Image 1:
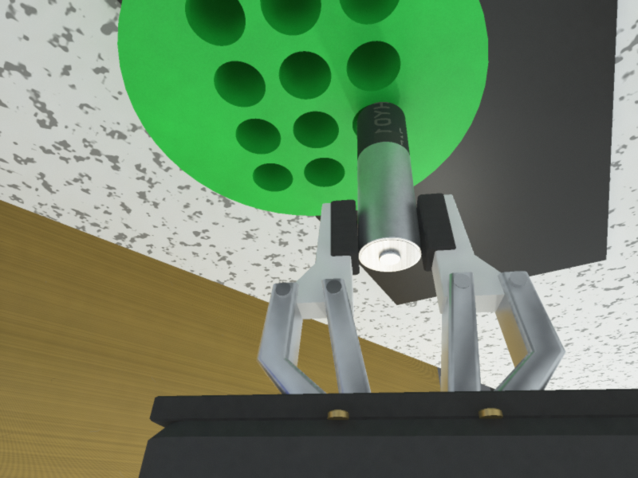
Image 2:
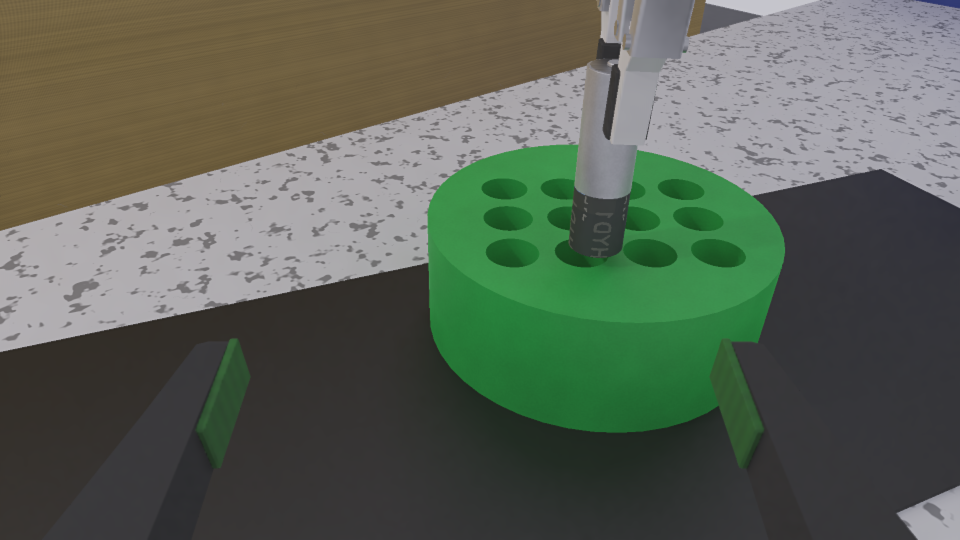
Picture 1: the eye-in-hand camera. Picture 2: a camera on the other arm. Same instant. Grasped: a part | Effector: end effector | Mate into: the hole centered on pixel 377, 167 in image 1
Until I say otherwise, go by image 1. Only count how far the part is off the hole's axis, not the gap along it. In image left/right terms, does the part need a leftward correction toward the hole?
Yes
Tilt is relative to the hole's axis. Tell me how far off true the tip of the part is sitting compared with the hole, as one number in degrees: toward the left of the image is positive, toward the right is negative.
-2°
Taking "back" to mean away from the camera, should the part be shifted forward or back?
back
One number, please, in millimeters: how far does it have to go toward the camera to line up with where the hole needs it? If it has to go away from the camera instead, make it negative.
-32 mm
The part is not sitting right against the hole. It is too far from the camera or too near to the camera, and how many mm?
Too near to the camera, by 32 mm.
